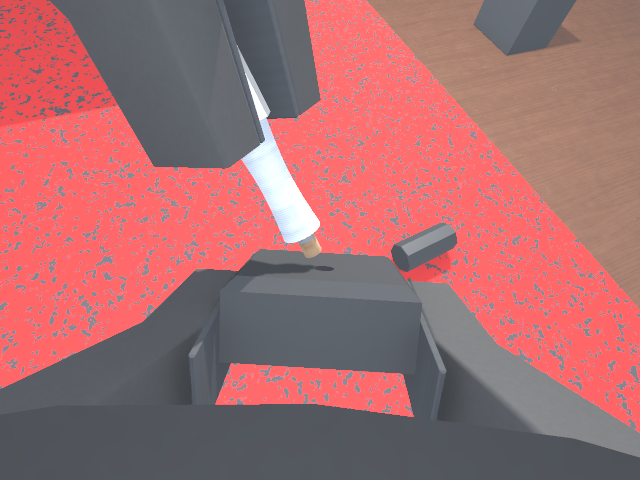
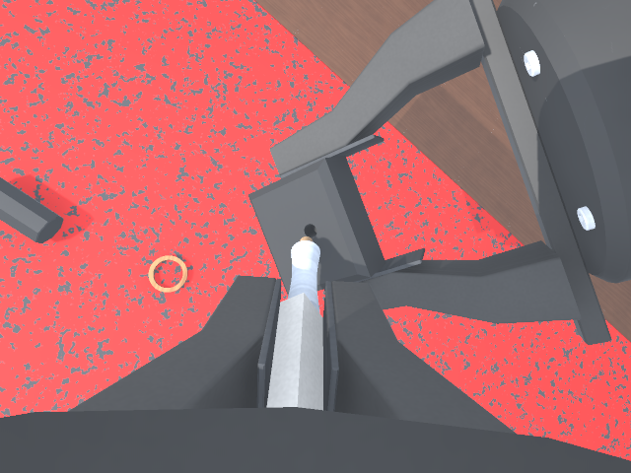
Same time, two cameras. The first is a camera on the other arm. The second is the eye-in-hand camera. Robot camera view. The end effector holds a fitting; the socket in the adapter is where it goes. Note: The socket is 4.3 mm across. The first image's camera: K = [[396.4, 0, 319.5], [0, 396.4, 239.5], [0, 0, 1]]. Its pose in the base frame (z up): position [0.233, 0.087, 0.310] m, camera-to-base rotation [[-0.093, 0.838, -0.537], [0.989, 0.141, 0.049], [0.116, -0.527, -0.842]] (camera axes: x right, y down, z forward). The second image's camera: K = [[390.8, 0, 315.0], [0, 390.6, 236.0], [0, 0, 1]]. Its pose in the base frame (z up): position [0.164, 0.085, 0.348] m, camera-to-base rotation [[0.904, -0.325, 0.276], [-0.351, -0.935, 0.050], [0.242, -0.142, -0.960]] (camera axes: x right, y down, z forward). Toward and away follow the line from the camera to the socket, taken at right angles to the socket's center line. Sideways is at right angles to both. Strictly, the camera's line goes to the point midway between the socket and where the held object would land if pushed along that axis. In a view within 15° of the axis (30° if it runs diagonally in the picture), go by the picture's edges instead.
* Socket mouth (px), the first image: [324, 268]
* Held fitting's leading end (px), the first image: [313, 252]
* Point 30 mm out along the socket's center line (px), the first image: [333, 116]
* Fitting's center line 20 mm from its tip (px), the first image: [267, 166]
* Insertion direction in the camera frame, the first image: [-0.06, 0.98, 0.17]
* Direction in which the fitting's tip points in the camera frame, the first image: [0.42, 0.81, 0.40]
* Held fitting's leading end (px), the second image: [306, 241]
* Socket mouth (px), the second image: [310, 231]
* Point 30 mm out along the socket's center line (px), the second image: [245, 260]
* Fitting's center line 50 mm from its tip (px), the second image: [297, 398]
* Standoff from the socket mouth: 3.0 mm
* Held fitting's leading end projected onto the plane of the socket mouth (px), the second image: [311, 239]
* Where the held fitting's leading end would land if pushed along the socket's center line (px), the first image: [312, 266]

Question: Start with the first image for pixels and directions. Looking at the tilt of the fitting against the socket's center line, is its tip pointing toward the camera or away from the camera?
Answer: Away

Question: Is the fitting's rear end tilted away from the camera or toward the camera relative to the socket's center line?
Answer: Toward

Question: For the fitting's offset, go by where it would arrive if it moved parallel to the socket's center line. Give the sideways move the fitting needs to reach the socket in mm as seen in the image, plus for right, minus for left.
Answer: +2.3 mm

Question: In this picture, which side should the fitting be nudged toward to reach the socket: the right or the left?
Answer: It should be nudged toward the right.

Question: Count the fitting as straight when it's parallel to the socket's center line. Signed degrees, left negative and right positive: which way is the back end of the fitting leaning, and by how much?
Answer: -28°

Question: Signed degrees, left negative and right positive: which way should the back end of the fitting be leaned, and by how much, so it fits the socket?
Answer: +28°

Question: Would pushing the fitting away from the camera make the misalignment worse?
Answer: Yes

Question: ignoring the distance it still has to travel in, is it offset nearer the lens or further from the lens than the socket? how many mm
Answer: further from the lens, 0.7 mm
